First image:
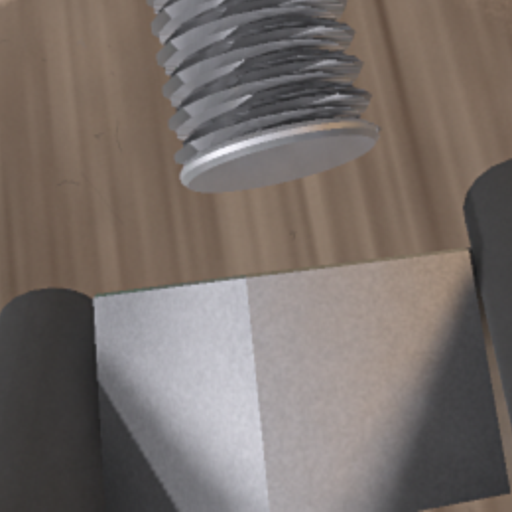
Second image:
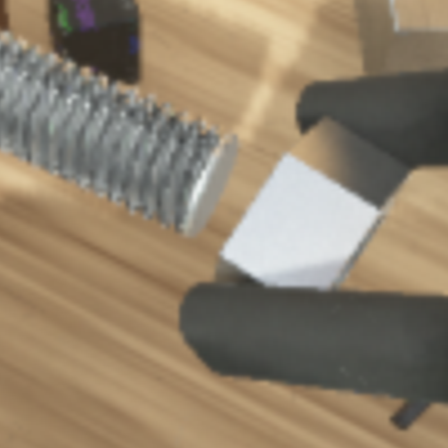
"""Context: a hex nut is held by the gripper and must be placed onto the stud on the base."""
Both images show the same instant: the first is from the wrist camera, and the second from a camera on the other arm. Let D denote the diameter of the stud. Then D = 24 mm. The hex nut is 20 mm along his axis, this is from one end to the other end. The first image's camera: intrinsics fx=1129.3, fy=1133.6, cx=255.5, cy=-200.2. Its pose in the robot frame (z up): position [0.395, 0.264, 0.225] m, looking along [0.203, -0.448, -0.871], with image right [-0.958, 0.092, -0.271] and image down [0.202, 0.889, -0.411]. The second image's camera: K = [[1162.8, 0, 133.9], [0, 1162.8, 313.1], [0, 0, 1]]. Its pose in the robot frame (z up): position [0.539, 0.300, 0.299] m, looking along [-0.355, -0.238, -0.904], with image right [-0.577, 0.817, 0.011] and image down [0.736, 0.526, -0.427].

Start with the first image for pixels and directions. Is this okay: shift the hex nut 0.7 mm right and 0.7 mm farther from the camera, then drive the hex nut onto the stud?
Not yet. Tilt the hex nut's back end 6.1° right and 5.4° closer to the camera, pivoting on its leading end. Then make that move, and slide it straight on.
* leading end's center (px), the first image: [298, 269]
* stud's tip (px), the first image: [282, 165]
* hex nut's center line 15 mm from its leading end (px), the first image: [317, 426]
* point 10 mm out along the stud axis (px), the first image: [302, 258]
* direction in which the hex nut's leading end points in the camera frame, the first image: [-0.11, -0.91, 0.39]
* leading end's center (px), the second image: [263, 210]
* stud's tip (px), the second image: [215, 187]
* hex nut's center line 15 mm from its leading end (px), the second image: [326, 250]
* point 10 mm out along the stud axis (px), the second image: [259, 208]
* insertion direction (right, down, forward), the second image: [-0.88, -0.43, 0.19]
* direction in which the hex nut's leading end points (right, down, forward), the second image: [-0.82, -0.55, 0.17]
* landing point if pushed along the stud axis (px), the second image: [214, 187]
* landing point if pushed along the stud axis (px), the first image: [276, 165]
